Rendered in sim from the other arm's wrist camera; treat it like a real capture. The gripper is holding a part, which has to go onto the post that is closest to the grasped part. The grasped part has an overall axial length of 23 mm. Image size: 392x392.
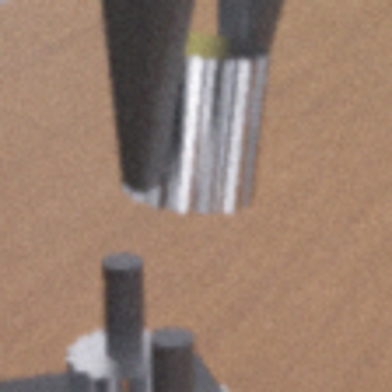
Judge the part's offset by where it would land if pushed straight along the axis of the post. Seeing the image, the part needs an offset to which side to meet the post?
The left
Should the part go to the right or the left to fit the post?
It should go to the left.
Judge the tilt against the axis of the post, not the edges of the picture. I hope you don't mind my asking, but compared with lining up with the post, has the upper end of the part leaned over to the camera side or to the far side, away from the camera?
Far side
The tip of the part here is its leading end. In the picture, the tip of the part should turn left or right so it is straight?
right
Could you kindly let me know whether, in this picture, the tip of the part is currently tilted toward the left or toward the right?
The tip is tilted toward the left.
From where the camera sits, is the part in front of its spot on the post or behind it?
behind
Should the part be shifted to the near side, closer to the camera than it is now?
Yes
